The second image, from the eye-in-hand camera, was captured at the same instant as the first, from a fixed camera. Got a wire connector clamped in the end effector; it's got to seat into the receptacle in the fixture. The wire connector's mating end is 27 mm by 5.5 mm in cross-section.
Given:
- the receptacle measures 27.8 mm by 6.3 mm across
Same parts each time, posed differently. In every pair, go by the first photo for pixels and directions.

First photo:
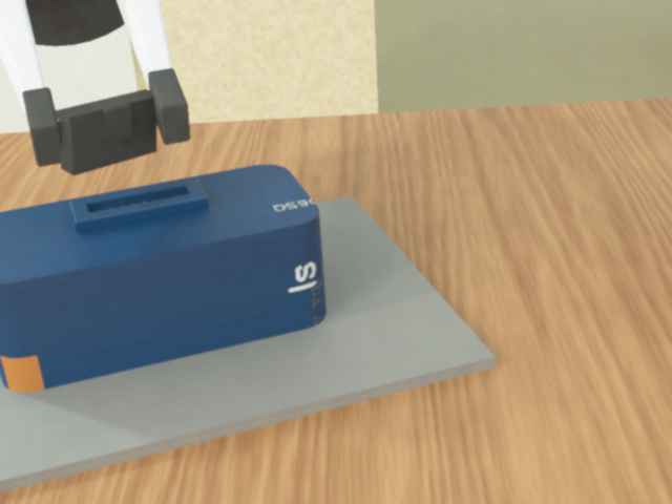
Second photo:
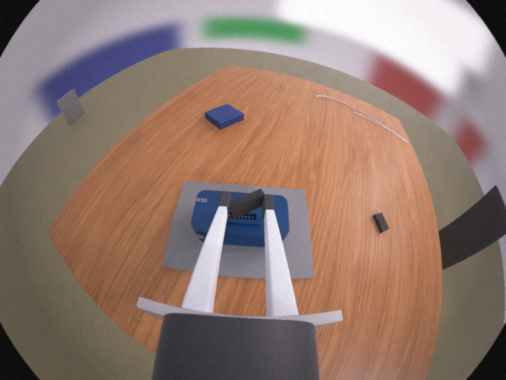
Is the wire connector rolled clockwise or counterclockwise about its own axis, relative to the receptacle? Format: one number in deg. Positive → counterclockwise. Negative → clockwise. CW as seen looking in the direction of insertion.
28
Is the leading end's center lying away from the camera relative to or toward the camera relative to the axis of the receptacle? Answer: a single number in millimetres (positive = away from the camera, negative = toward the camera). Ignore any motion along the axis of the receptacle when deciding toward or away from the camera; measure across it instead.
-0.2
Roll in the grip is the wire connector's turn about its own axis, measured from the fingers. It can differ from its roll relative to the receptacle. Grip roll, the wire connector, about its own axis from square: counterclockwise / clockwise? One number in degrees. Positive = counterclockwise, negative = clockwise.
28
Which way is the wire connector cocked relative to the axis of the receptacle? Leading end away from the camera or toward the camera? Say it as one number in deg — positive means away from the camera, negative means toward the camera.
3
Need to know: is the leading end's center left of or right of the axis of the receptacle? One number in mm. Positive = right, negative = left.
-5.7
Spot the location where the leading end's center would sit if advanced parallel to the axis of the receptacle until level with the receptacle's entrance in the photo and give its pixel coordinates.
[117, 202]

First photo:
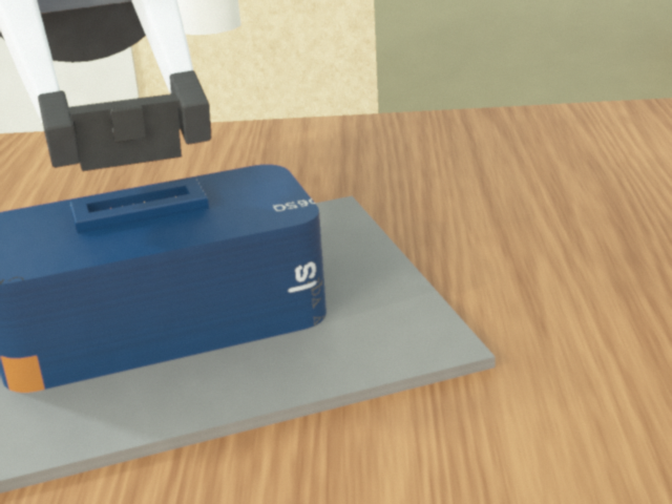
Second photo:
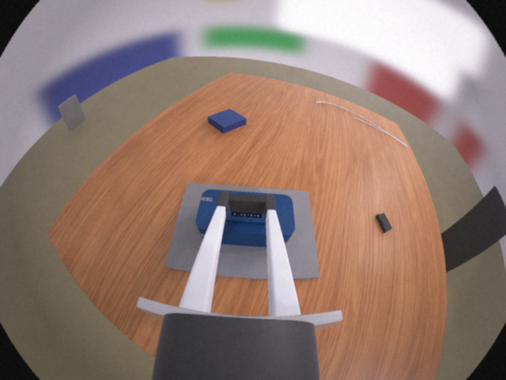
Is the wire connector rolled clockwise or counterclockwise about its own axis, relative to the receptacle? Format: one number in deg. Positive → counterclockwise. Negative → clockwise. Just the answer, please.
0
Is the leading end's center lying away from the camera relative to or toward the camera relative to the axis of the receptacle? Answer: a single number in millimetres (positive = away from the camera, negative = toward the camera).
2.1
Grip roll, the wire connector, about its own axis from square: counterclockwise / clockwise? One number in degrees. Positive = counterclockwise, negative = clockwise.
0
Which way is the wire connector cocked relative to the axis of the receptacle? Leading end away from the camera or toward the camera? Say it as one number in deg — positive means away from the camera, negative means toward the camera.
2
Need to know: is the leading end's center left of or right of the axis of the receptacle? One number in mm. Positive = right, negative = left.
-0.3
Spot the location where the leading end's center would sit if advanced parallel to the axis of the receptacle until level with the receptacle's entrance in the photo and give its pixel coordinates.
[136, 195]
